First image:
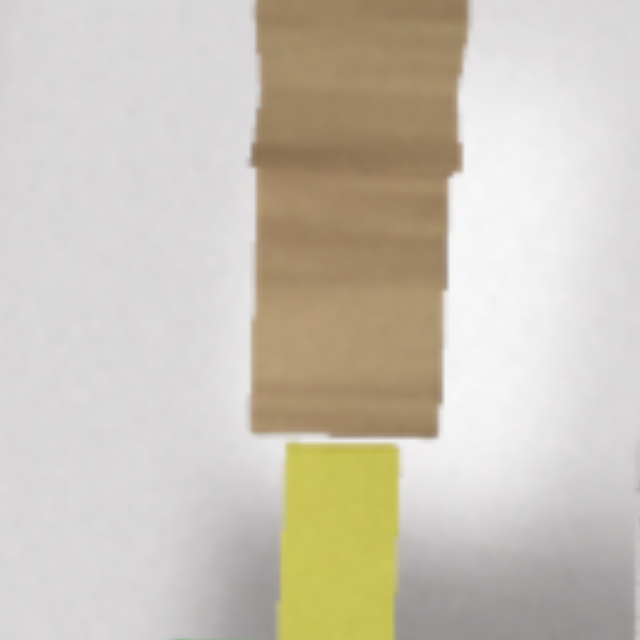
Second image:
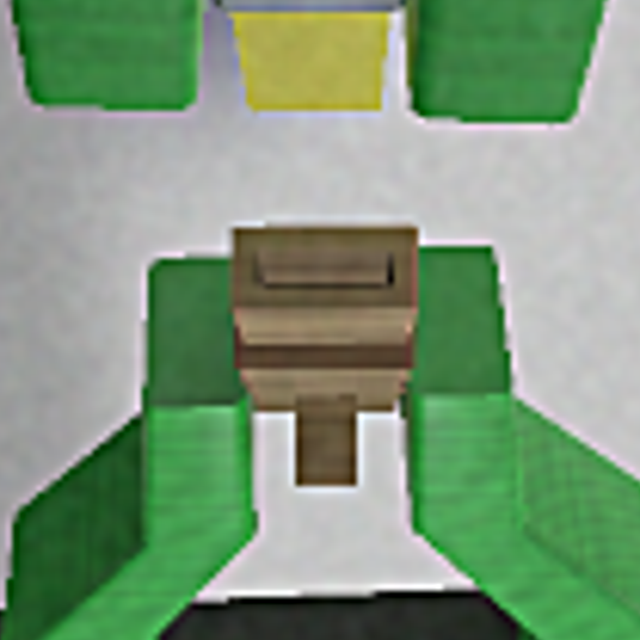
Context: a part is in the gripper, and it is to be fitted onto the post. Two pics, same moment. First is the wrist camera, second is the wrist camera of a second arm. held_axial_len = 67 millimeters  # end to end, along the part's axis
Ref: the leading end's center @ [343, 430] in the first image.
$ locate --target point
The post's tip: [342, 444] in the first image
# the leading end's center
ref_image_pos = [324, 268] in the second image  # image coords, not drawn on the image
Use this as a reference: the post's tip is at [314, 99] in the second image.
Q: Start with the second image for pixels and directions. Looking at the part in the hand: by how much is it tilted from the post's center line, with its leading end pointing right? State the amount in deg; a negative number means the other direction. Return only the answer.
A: 0

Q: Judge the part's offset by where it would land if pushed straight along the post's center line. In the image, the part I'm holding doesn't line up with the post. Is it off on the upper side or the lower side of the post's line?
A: lower

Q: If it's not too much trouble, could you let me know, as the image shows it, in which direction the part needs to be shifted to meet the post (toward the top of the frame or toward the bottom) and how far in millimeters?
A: Toward the top of the frame, 11.6 mm

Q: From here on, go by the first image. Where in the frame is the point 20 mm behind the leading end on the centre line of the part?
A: [353, 156]

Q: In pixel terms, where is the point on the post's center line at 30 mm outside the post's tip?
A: [356, 70]

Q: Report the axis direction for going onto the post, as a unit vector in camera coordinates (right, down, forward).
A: [-0.04, 1.00, 0.09]

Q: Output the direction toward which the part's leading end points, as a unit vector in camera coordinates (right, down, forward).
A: [-0.04, 1.00, 0.09]

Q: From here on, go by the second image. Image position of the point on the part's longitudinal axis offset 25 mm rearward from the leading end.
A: [325, 314]

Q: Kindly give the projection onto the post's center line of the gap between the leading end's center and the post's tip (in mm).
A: 3.2

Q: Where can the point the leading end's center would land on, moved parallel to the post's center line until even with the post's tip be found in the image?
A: [323, 261]

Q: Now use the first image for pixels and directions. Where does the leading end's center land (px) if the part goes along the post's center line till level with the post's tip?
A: [341, 472]

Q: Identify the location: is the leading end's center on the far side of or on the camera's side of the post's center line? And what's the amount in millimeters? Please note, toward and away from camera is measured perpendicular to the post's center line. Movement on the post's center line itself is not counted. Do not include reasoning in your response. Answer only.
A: 11.6 mm to the camera's side

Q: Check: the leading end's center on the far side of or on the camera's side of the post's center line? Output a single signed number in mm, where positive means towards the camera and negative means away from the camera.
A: 11.6
